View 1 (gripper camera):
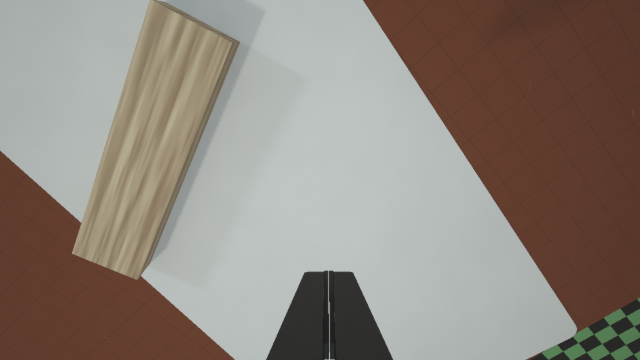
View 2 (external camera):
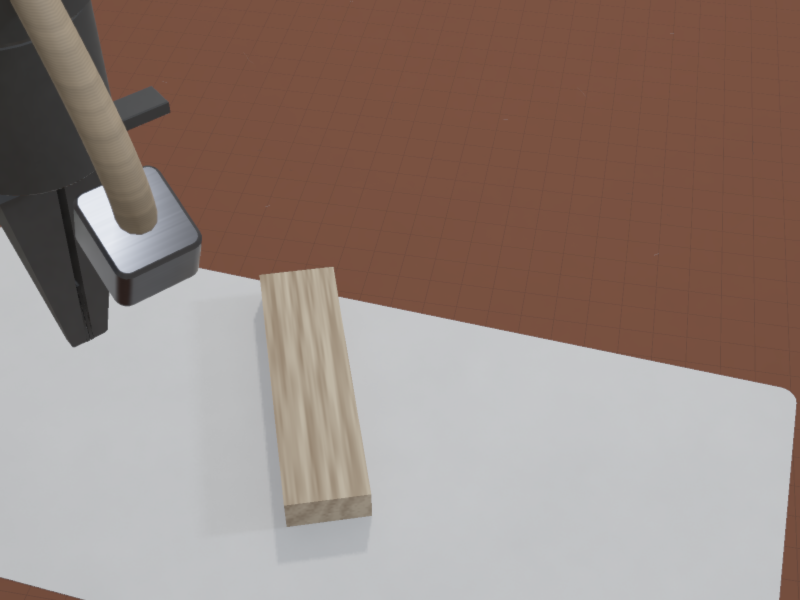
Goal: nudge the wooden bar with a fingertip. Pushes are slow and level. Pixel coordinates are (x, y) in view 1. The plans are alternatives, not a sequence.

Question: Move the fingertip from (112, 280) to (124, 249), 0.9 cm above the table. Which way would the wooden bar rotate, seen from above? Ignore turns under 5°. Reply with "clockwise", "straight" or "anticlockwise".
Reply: straight

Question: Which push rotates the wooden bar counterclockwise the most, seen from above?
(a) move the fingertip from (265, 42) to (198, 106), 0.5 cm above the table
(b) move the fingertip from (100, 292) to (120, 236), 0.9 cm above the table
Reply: (a)

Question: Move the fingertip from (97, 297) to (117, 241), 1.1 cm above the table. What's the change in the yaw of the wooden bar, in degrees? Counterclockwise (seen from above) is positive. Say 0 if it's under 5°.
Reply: 0

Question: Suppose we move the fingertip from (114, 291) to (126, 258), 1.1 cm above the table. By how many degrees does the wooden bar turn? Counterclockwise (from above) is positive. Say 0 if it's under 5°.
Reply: 0

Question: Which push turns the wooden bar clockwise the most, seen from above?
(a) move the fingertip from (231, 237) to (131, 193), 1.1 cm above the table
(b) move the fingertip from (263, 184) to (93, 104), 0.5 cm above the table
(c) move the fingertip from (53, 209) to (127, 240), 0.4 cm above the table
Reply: (a)
